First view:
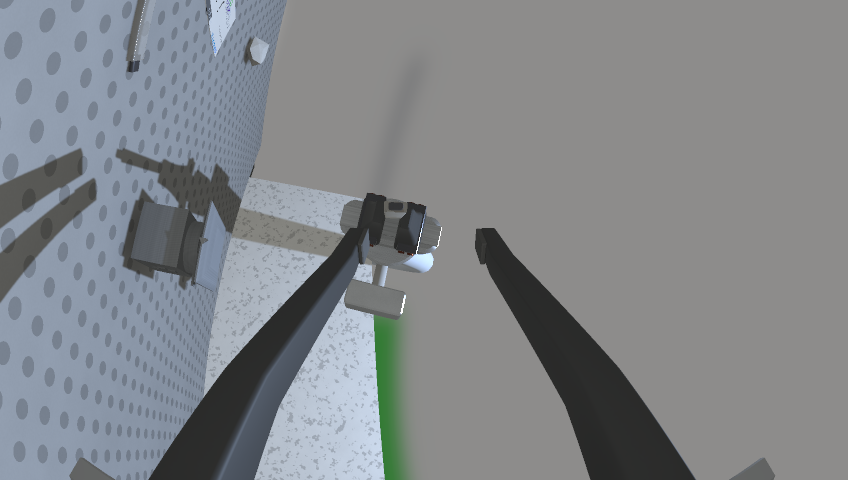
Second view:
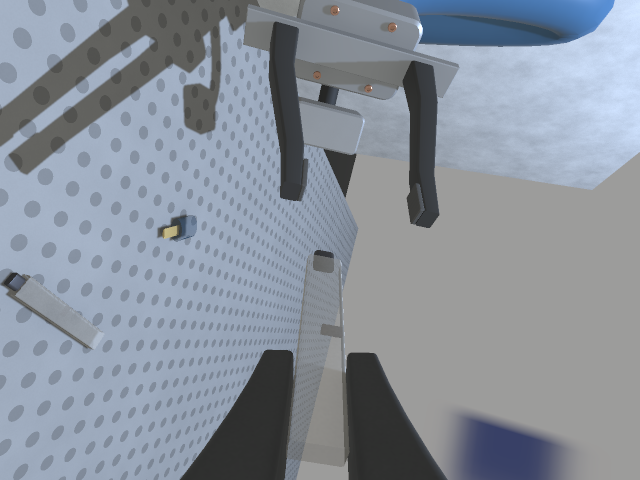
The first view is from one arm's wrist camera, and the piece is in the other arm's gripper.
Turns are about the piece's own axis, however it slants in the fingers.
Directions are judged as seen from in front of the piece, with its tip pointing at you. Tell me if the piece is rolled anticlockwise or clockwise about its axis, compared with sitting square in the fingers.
Anticlockwise
